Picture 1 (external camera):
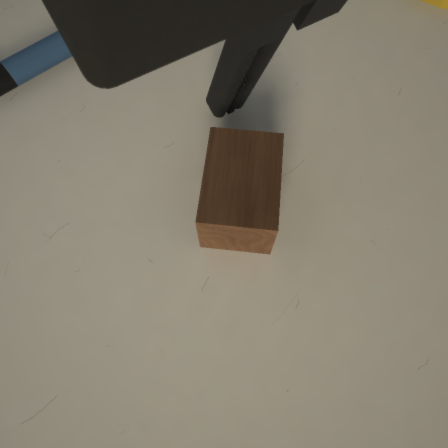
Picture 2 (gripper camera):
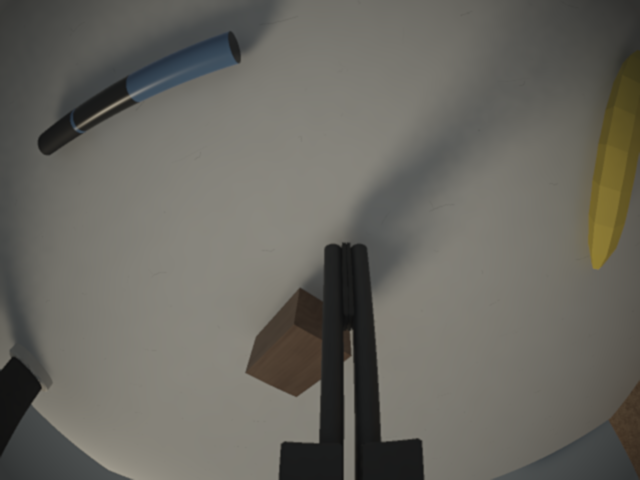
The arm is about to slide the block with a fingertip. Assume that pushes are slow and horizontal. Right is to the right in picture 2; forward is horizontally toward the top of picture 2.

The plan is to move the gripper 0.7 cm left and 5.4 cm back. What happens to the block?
It slides, and turns clockwise by about 35° (seen from above).

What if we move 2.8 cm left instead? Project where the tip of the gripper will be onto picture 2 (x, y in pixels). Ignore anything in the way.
[287, 251]

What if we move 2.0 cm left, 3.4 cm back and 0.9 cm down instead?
[307, 297]
